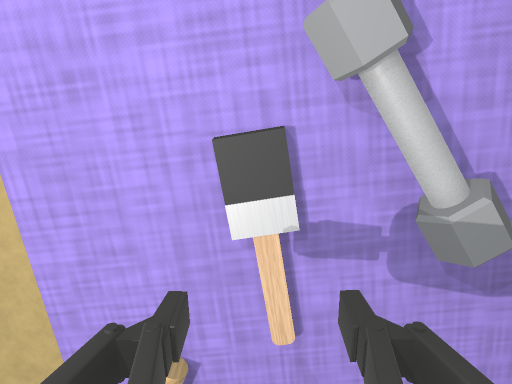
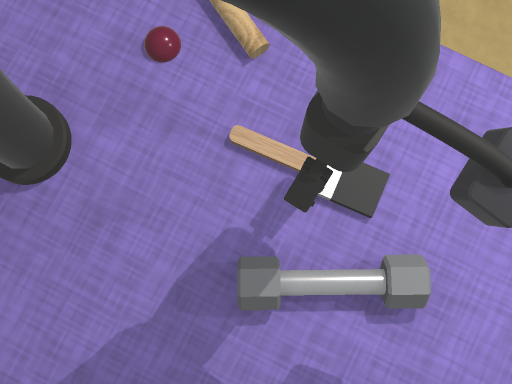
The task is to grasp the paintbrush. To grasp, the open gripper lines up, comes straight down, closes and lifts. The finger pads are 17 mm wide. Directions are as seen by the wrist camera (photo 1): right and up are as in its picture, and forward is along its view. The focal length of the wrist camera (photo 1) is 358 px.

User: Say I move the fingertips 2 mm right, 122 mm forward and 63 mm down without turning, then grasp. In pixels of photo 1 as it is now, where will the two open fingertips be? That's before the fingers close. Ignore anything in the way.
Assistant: (220, 337) and (305, 337)

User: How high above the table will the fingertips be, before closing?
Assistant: 6 mm

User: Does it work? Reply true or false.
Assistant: true
